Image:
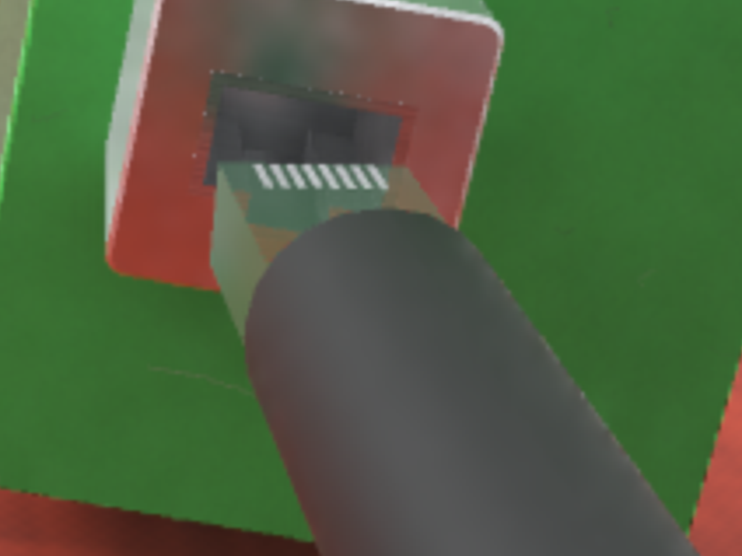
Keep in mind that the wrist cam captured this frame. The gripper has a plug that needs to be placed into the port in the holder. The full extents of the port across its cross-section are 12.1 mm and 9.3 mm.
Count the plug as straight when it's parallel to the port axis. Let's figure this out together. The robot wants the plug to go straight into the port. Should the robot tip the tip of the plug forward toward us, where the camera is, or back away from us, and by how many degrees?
Back away from us, 4 degrees.
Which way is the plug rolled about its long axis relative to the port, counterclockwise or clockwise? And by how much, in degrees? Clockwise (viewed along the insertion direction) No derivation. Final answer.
7° counterclockwise
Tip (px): (306, 212)
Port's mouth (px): (301, 150)
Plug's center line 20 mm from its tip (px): (394, 370)
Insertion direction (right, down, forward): [0.03, -0.26, 0.96]
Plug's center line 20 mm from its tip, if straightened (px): (344, 360)
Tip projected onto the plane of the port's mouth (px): (290, 149)
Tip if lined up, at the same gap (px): (319, 214)
